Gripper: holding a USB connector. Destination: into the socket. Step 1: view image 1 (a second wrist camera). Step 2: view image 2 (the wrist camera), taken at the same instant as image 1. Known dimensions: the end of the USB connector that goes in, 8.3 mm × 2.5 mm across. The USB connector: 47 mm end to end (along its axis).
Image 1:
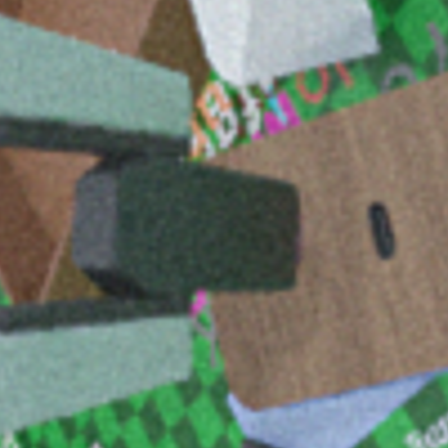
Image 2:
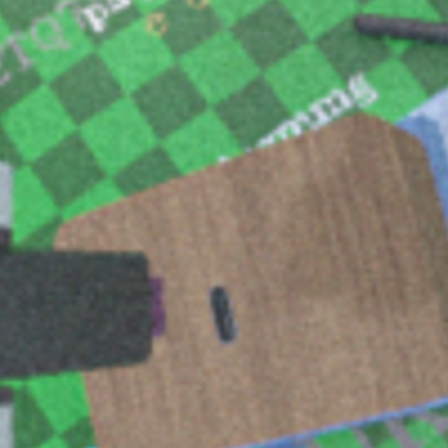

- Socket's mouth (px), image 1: [382, 230]
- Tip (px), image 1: [294, 238]
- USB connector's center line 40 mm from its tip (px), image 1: [133, 224]
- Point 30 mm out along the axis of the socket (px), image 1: [292, 226]
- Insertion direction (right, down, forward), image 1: [0.38, 0.02, 0.93]
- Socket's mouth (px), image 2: [222, 314]
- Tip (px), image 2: [157, 306]
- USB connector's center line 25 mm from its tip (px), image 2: [33, 312]
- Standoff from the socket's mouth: 24 mm
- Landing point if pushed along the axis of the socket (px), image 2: [238, 305]
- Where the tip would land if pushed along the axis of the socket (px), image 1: [365, 240]
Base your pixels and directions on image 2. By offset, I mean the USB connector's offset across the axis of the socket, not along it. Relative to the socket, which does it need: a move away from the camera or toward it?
away
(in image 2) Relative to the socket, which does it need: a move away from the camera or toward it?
away
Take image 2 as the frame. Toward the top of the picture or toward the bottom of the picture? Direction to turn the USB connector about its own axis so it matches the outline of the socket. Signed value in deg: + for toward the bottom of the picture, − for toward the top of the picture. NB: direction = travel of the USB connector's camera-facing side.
-14.9
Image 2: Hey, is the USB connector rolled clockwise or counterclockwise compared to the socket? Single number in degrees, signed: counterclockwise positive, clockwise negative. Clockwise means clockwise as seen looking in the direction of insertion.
-14.9
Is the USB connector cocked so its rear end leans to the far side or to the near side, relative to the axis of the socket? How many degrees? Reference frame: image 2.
Far side, 3.4 degrees
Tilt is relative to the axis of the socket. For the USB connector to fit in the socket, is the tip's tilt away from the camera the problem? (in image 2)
No
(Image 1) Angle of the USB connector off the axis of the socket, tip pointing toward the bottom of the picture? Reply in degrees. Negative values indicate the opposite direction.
1.3
